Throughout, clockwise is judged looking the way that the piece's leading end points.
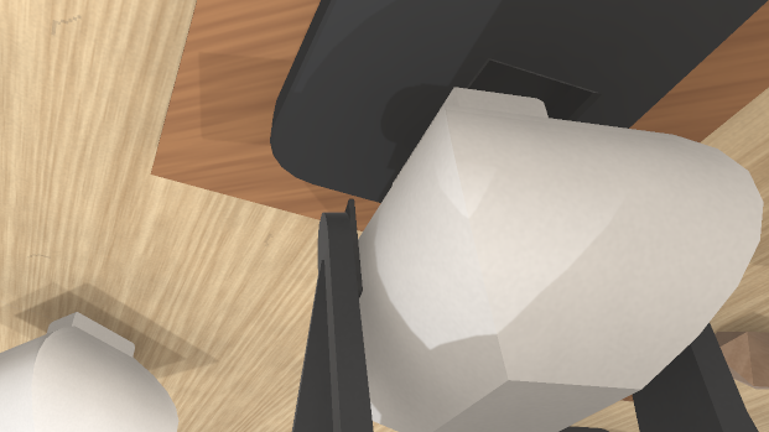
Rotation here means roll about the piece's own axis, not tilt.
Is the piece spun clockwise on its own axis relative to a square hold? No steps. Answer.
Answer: Yes

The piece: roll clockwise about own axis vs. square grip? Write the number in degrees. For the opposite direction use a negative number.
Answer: 10

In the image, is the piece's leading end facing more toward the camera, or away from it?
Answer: Away
